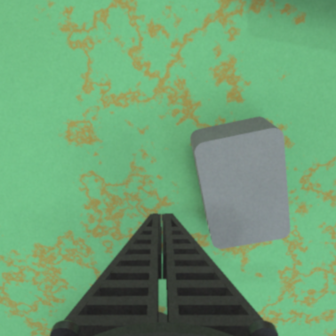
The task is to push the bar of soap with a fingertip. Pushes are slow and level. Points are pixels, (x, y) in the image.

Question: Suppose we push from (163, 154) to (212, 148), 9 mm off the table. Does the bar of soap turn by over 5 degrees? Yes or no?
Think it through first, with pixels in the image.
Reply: In the image, it goes mostly right.
The center of mass is at (239, 184).
The push's line passes above the center of mass.
Pushing right, above the center of mass, turns it clockwise.
Answer: Yes
